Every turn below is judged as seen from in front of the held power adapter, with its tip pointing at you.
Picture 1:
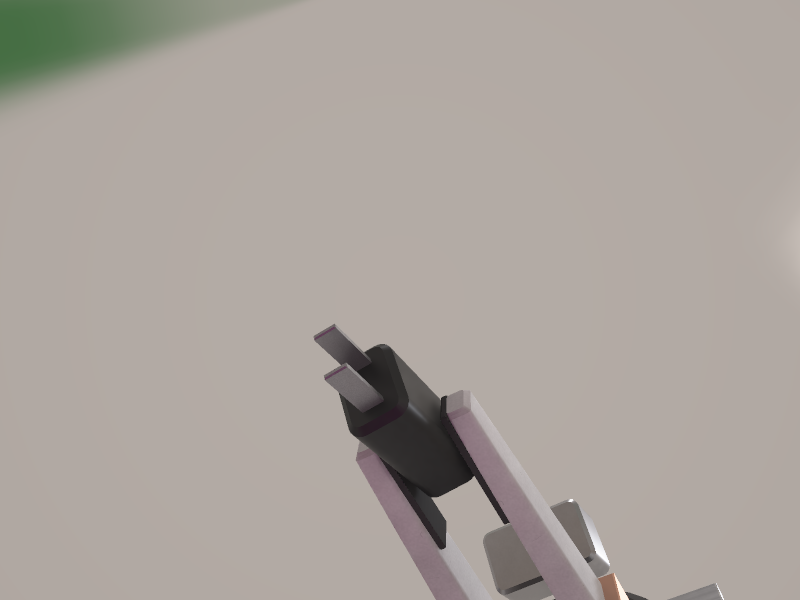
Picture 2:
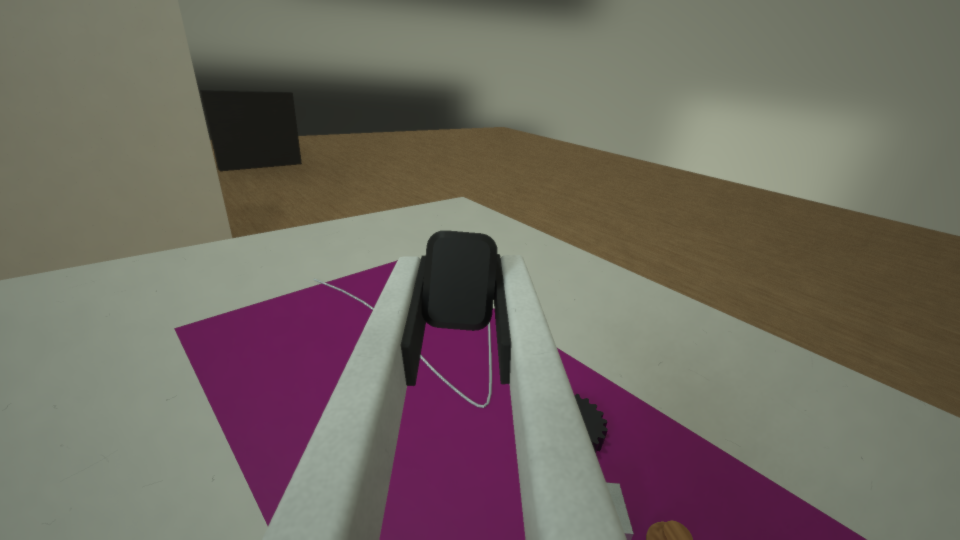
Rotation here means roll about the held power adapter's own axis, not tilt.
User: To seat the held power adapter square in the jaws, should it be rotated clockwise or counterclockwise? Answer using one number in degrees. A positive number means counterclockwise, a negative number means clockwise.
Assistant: -6
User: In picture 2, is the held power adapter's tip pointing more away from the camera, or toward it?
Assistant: Away
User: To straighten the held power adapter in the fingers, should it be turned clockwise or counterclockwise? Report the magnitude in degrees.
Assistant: 6 deg clockwise
